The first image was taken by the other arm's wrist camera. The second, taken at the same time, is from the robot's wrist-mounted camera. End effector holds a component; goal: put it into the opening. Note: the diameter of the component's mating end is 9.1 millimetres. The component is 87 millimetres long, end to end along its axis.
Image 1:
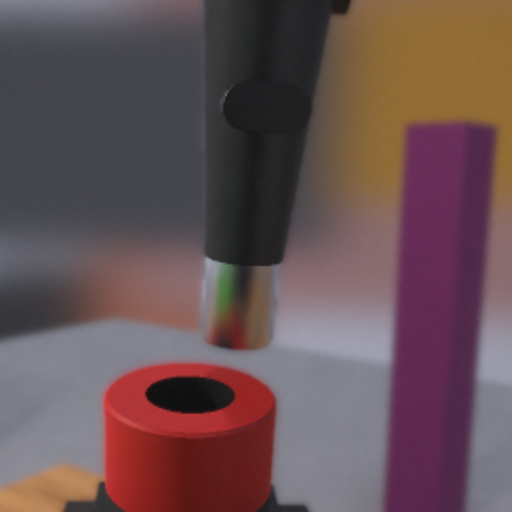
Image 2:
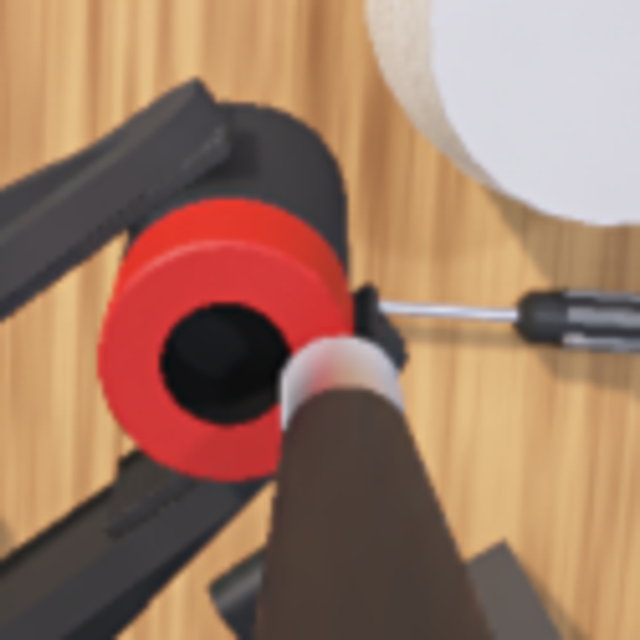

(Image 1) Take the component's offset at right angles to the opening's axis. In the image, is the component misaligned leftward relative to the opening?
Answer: No

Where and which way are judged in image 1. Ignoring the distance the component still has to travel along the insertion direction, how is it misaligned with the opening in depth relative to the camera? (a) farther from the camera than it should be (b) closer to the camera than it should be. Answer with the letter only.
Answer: a

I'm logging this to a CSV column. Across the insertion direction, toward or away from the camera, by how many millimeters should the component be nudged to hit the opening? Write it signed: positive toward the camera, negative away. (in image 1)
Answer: 7.0

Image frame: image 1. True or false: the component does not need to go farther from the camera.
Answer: True

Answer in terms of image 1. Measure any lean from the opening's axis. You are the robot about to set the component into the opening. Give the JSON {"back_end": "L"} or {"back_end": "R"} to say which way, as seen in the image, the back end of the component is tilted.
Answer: {"back_end": "R"}

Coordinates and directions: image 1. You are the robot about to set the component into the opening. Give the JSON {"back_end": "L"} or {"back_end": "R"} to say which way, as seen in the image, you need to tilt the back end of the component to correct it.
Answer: {"back_end": "L"}
